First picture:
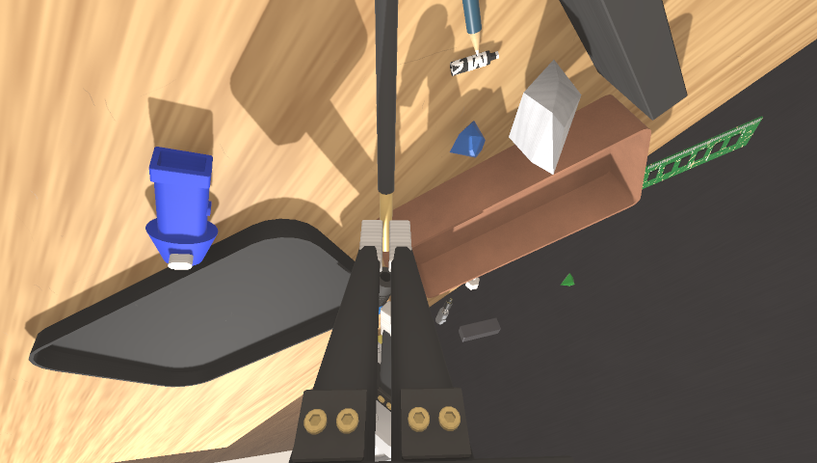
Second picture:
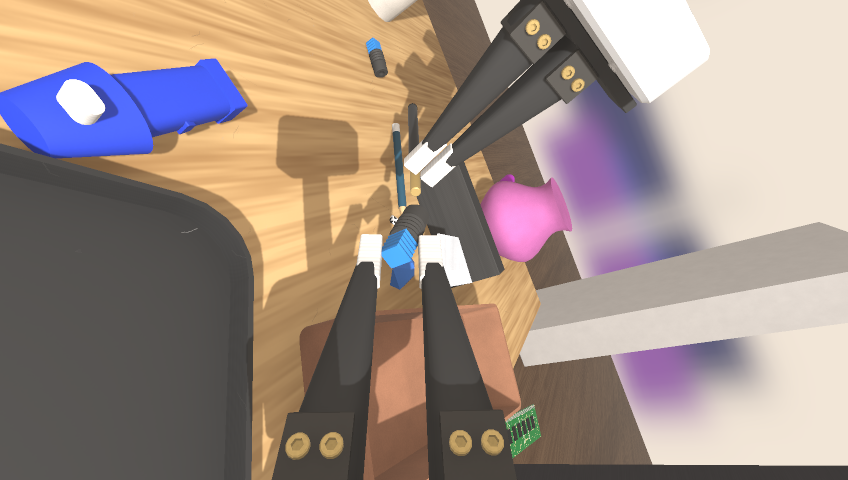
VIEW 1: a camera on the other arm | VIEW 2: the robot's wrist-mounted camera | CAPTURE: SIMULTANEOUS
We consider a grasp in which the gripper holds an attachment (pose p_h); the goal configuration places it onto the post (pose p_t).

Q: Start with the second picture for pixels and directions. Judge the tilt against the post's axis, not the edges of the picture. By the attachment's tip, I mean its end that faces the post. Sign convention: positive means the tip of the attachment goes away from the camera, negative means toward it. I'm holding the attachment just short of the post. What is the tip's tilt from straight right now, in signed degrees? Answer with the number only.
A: 5
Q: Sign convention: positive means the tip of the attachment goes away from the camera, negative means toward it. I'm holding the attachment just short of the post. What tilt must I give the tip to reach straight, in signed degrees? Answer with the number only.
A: -5
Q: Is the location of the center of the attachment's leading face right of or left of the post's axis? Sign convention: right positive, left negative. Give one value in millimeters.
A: 0.0
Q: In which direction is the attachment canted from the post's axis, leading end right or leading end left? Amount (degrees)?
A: right, 17 degrees
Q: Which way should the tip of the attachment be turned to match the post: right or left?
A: Left
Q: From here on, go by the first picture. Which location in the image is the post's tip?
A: x=386, y=248
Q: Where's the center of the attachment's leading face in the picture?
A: x=385, y=276
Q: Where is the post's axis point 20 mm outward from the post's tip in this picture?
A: x=385, y=275
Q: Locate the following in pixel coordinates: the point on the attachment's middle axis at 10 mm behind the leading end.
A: x=381, y=286
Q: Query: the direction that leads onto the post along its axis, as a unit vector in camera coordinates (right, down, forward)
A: [0.04, -0.77, -0.64]
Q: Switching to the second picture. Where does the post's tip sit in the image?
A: x=415, y=192
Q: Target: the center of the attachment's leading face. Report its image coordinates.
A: x=416, y=215
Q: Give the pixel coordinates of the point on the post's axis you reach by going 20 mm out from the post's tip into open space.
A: x=416, y=214
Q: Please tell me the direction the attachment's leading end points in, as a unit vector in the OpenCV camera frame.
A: [0.26, -0.57, 0.78]
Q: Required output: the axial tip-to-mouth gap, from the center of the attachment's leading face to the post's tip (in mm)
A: 21.0 mm
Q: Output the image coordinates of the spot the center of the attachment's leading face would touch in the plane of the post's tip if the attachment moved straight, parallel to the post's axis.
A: x=415, y=192
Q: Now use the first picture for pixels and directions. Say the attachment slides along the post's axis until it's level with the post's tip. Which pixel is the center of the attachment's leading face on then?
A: x=385, y=248
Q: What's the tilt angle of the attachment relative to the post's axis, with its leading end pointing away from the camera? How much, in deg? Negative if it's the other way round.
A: -8
